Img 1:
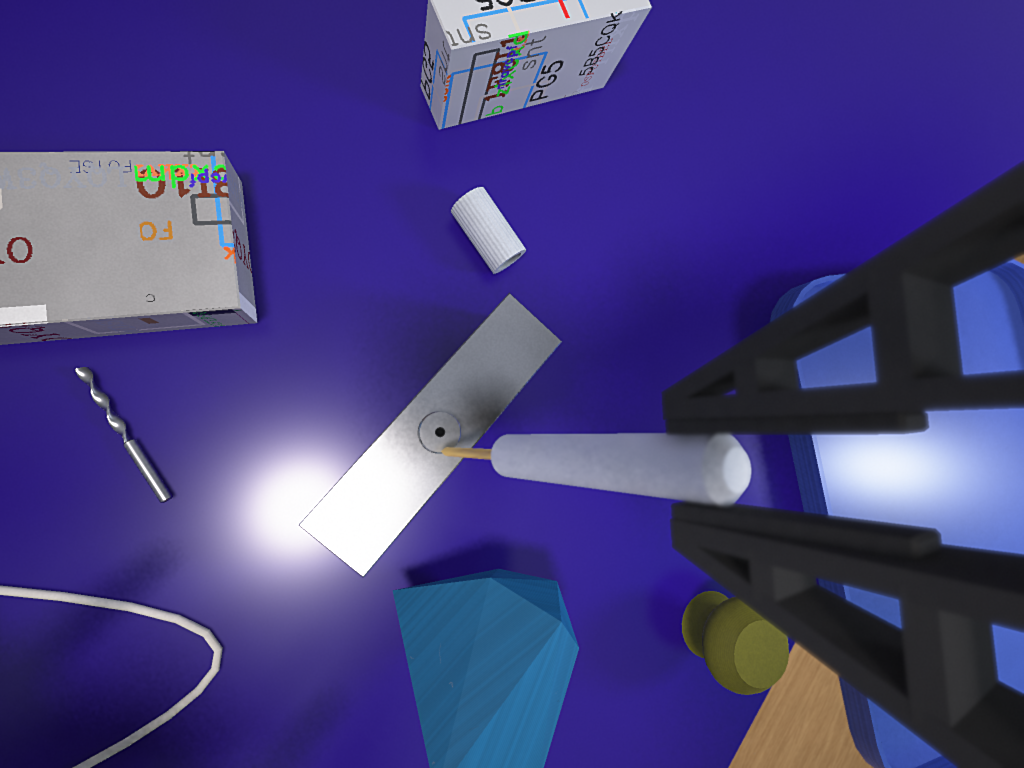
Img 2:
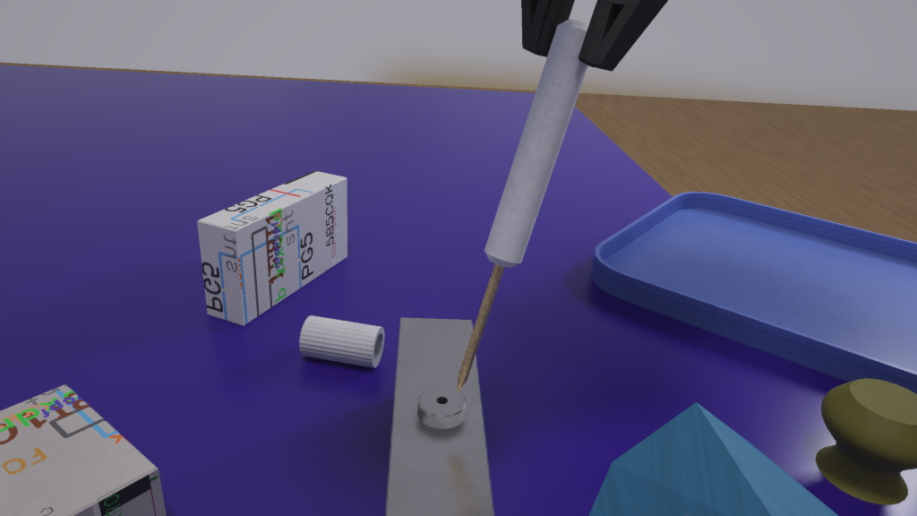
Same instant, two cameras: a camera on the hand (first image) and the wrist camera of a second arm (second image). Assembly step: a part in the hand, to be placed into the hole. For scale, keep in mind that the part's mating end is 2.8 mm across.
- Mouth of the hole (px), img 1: (440, 432)
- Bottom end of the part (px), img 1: (441, 451)
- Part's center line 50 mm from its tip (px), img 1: (530, 456)
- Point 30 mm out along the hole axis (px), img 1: (451, 430)
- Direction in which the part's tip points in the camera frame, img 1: [-0.53, 0.09, 0.84]
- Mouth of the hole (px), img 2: (442, 400)
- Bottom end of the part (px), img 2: (457, 392)
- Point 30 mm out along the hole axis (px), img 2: (448, 310)
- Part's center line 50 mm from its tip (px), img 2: (513, 223)
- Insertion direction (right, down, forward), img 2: [-0.06, 0.91, 0.42]
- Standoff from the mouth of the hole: 7 mm
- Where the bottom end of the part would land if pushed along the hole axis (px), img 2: (456, 411)
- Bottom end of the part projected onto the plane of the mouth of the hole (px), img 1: (439, 450)
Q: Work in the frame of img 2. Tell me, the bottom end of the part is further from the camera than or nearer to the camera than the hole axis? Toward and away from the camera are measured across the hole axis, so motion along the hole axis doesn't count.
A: Nearer
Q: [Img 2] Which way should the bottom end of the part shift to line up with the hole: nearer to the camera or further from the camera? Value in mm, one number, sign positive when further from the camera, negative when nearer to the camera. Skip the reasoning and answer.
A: 4
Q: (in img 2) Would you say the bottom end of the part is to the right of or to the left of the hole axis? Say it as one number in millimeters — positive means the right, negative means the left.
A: 4
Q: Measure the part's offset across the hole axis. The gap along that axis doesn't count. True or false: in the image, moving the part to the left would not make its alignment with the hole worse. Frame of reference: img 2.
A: True
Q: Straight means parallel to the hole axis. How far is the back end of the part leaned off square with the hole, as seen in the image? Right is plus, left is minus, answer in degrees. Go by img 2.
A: 13°
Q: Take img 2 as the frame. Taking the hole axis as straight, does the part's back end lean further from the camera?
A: Yes
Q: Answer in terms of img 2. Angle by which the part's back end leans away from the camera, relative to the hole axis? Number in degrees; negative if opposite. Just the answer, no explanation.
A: 13
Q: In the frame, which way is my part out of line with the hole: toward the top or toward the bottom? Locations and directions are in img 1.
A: bottom
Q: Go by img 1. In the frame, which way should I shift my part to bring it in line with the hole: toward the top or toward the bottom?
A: top
